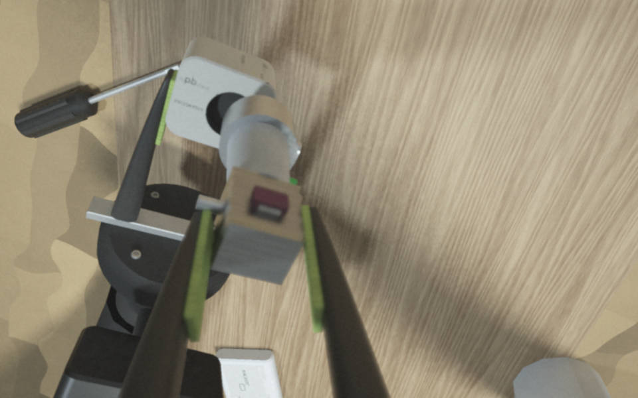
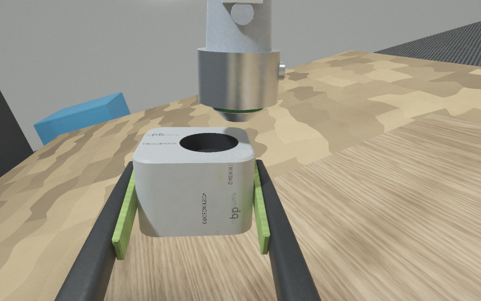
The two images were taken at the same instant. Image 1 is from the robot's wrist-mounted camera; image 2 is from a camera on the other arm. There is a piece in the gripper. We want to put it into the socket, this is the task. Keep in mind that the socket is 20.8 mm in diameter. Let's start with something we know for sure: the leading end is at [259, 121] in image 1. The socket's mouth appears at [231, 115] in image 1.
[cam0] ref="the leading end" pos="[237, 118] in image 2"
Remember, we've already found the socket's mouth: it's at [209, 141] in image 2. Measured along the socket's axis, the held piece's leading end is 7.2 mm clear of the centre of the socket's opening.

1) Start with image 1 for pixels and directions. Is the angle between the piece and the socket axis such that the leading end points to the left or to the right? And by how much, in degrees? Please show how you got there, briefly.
Leading end at [259, 121]
50 mm back along its center line: [258, 191]
If it were straight, that would be at [259, 191]
The difference has a component of 0.9 px to the left
At about 3.23 px/mm, that's 0.9 / 3.23 = 0.3 mm
Its back end leans asin(0.3 / 50) = 0° that way
Final answer: 0 deg

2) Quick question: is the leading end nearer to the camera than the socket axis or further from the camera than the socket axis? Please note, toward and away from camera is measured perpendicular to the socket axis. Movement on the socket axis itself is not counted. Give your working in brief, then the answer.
Image 1: leading end at [259, 121], socket at [231, 115]
Image 2: leading end at [237, 118], socket at [209, 141]
Let g be the gap along the axis, d the offset away from image 1's camera, and s the offset to the right in image 1
s ≈ 11.3 mm
In image 1 it looks 0.7 mm out along the axis: 0.42 g + 0.9 d - 0.06 s = 0.7
In image 2 it looks 8.4 mm out along the axis: 0.94 g - 0.32 d + 0.09 s = 8.4
Solving: g = 7.2 mm, d = -1.8 mm
Final answer: Nearer

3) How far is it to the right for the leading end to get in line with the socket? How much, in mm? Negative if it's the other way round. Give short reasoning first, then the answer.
Leading end at [259, 121], socket at [231, 115]
Gap along the axis ≈ 7.2 mm
Pushed straight in, it lands at [259, 114]
Its miss has a component of 27.7 px to the right
Scale that way ≈ 2.45 px/mm
Offset = 27.7 / 2.45 = 11.3 mm
Final answer: -11.3

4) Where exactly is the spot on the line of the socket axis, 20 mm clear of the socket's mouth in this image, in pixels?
[228, 138]

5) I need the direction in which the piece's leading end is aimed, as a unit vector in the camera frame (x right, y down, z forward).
[-0.11, -0.58, 0.81]

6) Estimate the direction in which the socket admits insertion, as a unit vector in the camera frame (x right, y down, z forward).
[-0.11, -0.58, 0.80]

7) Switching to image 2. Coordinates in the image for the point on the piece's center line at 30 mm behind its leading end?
[239, 30]

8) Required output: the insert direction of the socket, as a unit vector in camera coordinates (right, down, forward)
[-0.03, 0.93, 0.36]

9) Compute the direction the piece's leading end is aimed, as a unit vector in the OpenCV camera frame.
[-0.02, 0.93, 0.36]

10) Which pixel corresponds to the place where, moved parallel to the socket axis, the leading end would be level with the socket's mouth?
[237, 137]

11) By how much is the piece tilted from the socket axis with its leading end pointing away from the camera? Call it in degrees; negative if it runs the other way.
0

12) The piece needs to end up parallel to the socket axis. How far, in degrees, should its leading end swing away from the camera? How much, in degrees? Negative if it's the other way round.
0
